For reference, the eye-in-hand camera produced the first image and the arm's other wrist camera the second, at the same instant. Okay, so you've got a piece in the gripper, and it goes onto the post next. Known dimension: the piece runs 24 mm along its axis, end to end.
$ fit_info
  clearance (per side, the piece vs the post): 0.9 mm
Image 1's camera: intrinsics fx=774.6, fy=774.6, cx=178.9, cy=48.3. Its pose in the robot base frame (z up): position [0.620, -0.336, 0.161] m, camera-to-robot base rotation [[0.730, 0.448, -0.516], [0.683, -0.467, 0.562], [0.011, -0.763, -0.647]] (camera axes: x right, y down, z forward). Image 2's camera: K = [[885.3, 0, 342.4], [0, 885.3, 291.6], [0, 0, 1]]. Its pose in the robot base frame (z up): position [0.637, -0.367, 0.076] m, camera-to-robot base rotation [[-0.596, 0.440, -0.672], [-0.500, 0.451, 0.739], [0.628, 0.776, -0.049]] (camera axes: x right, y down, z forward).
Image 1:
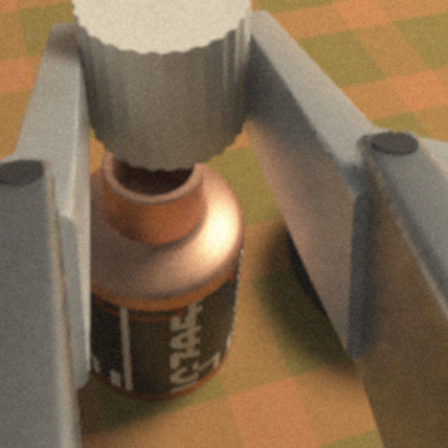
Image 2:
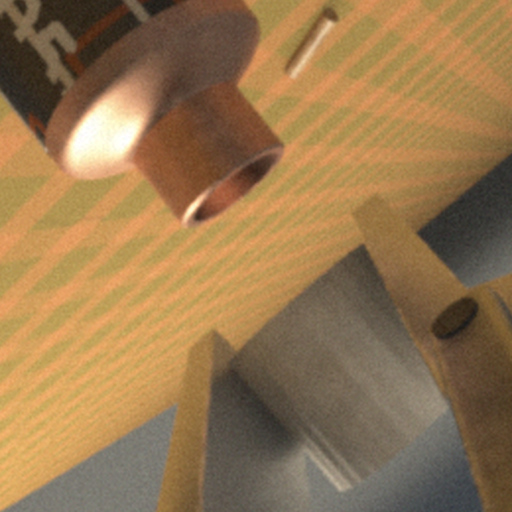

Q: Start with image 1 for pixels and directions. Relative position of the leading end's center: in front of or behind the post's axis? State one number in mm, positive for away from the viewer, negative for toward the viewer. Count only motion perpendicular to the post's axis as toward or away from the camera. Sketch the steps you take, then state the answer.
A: Image 1: leading end at (168, 110), post at (152, 162)
Image 2: leading end at (299, 302), post at (235, 188)
Let g be the gap along the axis, d the offset away from image 1's camera, and s the offset to the right in image 1
s ≈ 2.9 mm
In image 1 it looks 8.8 mm out along the axis: 0.66 g + 0.75 d - 0.01 s = 8.8
In image 2 it looks 18.6 mm out along the axis: 0.98 g + 0.21 d + 0.01 s = 18.6
Solving: g = 20.2 mm, d = -6.0 mm
Answer: -6.0

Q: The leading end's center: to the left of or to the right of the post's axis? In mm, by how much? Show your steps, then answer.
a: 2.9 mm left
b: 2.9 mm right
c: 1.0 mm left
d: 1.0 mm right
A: Leading end at (168, 110), post at (152, 162)
Gap along the axis ≈ 20.3 mm
Pushed straight on, it lands at (168, 187)
Its miss has a component of 15.1 px to the right
Scale that way ≈ 5.2 px/mm
Offset = 15.1 / 5.2 = 2.9 mm
Answer: b

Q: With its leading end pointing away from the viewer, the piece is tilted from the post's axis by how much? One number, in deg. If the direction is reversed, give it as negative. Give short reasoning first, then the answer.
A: Leading end at (168, 110)
20 mm back along its center line: (162, 18)
If it were straight, that would be at (168, 19)
The difference has a component of 0.9 px away from the viewer
At about 3.97 px/mm, that's 0.9 / 3.97 = 0.2 mm
Its back end leans asin(0.2 / 20) = 1° that way, so its leading end points toward the viewer
Answer: -1
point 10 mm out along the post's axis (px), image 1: (152, 127)
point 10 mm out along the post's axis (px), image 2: (276, 238)
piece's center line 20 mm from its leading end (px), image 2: (389, 404)
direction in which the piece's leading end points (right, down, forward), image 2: [-0.66, -0.75, 0.04]
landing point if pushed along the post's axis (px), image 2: (213, 195)
